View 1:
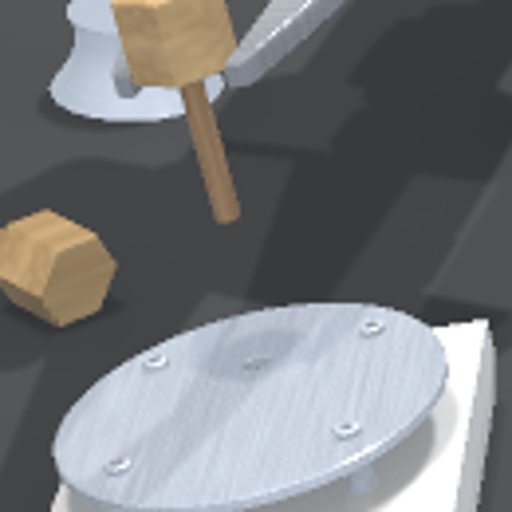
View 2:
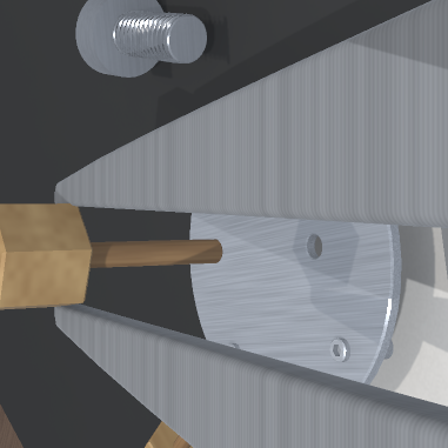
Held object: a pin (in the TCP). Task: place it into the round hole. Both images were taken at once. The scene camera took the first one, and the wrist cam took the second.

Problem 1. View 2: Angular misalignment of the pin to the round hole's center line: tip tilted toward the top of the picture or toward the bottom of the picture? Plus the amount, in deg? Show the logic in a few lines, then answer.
Tip at (216, 251)
30 mm back along its center line: (69, 255)
If it were straight, that would be at (70, 255)
The difference has a component of 0.5 px toward the bottom of the picture
At about 5.76 px/mm, that's 0.5 / 5.76 = 0.1 mm
Its tail end leans asin(0.1 / 30) = 0° that way
Answer: 0°
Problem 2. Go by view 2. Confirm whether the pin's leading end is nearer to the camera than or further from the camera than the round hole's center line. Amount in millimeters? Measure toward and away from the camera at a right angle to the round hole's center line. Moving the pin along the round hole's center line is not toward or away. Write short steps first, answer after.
View 2: tip at (216, 251), round hole at (313, 246)
View 1: tip at (228, 218), round hole at (256, 363)
Let g be the gap along the axis, d the offset away from view 2's camera, and s the offset downward in view 2
s ≈ 0.3 mm
In view 2 it looks 17.5 mm out along the axis: 0.78 g + 0.62 d = 17.5
In view 1 it looks 26.0 mm out along the axis: 0.9 g - 0.4 d - 0.15 s = 26.0
Solving: g = 26.6 mm, d = -5.2 mm
Answer: 5.2 mm nearer
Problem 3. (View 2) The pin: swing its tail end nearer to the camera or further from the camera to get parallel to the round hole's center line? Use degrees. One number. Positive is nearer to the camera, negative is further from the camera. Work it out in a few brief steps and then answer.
If it were straight, the pin would be seen about 57° from end-on
It's seen about 58° from end-on
Its tail end leans 58 - 57 = 1° further from the camera, so its tip points nearer to the camera
Answer: +1
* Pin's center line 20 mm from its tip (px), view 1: (200, 116)
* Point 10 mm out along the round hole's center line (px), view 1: (243, 314)
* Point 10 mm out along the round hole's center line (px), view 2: (272, 247)
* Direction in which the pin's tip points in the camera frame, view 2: [0.92, 0.00, 0.39]
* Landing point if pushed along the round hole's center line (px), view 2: (330, 247)
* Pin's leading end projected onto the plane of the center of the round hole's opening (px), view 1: (265, 349)
